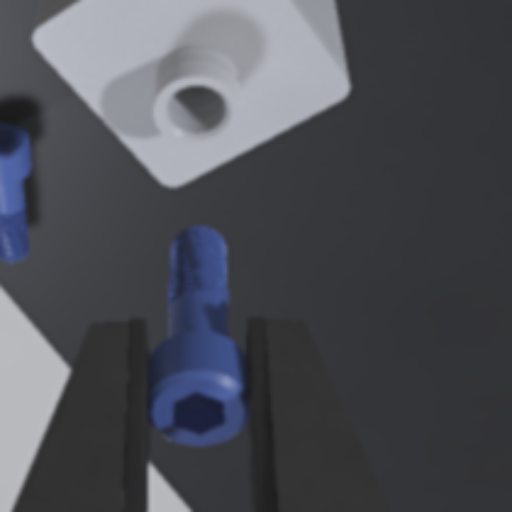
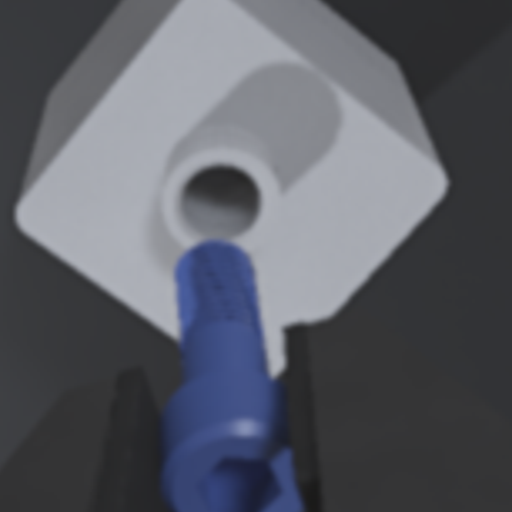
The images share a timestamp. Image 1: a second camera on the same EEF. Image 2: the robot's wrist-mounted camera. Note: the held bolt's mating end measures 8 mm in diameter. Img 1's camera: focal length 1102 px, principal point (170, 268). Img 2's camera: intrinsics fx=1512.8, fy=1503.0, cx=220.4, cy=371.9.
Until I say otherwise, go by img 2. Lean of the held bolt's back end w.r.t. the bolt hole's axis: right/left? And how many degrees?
Right, 2°

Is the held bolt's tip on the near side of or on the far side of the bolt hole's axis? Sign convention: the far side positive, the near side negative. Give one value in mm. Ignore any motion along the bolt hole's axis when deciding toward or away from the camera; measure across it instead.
-3.5

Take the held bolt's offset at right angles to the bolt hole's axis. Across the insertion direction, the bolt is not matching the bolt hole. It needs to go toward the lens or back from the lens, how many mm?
Back from the lens, 3.5 mm.

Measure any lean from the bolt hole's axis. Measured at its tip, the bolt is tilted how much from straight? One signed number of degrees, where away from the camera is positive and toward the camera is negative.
-7°

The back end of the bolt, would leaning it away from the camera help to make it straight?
No
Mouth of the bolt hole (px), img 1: (196, 112)
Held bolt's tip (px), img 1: (198, 247)
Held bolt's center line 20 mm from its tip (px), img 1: (198, 339)
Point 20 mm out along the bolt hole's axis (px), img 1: (197, 195)
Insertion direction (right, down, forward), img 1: [0.01, -0.70, 0.71]
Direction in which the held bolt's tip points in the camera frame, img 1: [0.02, -0.60, 0.80]
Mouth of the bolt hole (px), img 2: (221, 204)
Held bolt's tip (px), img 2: (214, 272)
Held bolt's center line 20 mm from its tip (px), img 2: (228, 390)
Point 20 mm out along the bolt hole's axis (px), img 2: (224, 274)
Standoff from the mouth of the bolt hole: 27.0 mm
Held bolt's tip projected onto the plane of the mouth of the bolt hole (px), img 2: (211, 176)
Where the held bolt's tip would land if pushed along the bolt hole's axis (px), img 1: (197, 130)

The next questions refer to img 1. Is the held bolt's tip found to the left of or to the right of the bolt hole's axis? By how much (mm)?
Right, 0.1 mm
